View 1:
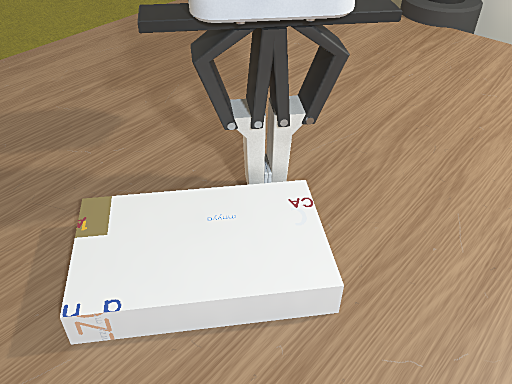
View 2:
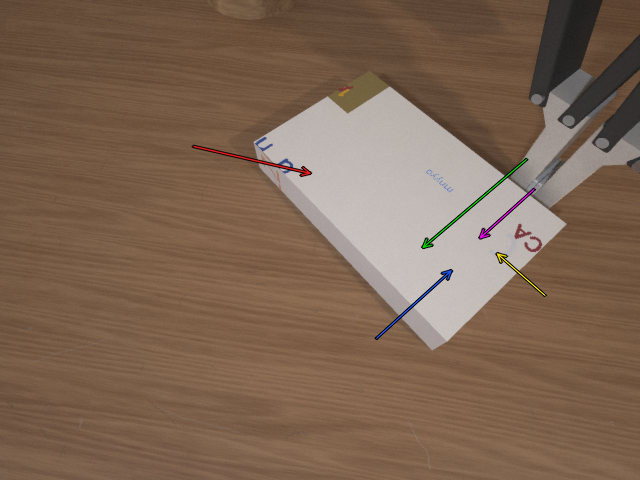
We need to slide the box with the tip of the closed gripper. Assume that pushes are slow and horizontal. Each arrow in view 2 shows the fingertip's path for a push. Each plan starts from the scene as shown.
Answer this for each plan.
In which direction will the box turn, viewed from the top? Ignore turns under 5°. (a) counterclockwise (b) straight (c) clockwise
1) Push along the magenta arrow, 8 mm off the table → c
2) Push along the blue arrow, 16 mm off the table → a
